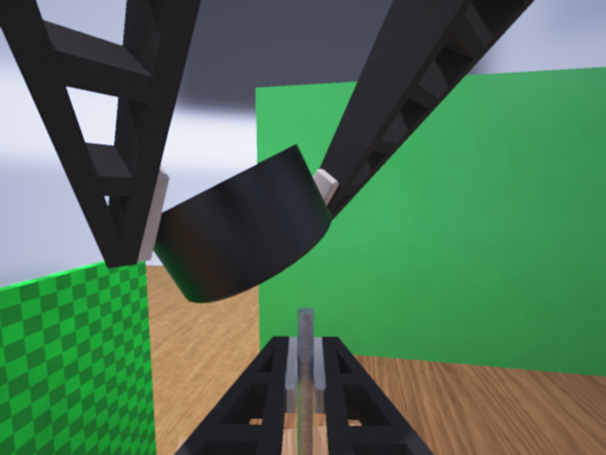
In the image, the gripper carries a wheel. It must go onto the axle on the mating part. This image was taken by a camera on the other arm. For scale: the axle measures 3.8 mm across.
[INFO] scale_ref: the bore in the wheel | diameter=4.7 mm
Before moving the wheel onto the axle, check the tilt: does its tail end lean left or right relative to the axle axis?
left
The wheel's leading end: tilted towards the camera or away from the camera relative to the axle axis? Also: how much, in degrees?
away, 8°
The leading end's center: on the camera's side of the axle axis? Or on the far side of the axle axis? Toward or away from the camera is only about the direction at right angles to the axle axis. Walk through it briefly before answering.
Leading end at (260, 253), axle at (305, 310)
Gap along the axis ≈ 12.7 mm
Pushed straight on, it lands at (261, 306)
Its miss has a component of 4.8 px away from the camera
Scale that way ≈ 1.73 px/mm
Offset = 4.8 / 1.73 = 2.8 mm
Answer: far side
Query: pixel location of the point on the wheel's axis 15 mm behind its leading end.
(227, 194)
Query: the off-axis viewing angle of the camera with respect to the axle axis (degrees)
67°
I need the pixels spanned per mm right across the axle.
4.4
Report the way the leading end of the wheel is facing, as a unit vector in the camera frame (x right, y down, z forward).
[0.44, 0.86, 0.26]
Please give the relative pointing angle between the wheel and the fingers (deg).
53°
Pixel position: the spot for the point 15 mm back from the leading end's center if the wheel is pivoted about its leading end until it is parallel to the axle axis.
(260, 186)
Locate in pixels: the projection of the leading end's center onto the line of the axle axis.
(306, 255)
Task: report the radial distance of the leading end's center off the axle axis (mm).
10.5 mm
